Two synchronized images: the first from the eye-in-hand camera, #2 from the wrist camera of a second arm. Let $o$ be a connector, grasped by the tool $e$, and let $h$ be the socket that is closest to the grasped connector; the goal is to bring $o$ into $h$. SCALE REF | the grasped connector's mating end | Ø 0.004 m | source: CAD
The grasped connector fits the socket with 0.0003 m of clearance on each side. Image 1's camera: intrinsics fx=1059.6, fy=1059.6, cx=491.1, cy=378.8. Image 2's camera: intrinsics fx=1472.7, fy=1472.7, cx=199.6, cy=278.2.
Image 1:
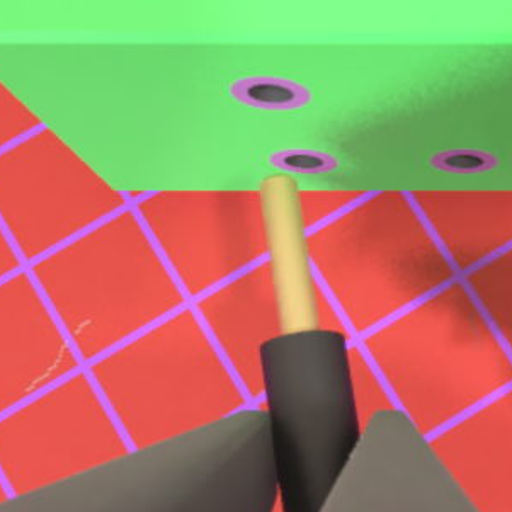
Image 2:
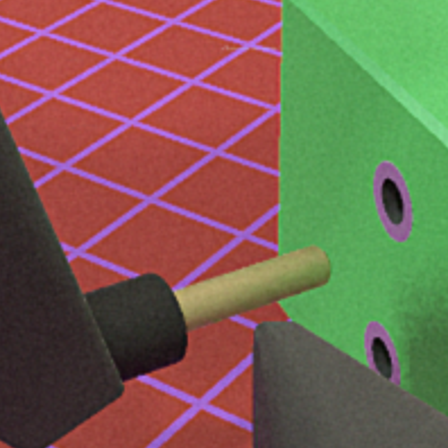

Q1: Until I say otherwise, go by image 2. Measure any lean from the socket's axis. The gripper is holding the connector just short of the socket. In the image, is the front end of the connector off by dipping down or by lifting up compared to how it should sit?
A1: up
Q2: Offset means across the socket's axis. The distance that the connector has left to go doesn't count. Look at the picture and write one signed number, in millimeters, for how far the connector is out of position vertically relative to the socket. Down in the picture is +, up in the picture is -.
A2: +4.2 mm
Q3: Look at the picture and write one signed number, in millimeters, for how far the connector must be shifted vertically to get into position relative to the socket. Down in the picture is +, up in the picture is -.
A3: -4.2 mm
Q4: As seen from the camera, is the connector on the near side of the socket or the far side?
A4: far
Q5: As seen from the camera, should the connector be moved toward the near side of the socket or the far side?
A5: near
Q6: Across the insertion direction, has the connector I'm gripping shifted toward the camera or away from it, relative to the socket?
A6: It has shifted away from the camera.
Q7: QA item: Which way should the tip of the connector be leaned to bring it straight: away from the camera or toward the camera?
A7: The tip should be leaned 10° toward the camera.
